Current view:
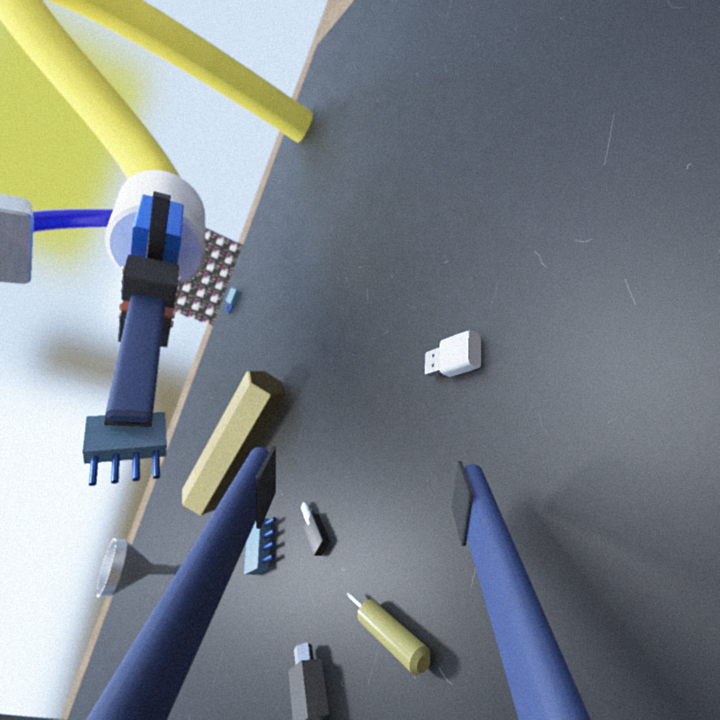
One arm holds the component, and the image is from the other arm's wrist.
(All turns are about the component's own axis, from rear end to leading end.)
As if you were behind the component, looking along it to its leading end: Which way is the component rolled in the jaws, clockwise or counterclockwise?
clockwise

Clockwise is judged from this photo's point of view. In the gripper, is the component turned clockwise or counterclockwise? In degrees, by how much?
counterclockwise, 4.2°

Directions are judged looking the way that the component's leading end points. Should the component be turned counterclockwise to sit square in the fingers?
yes
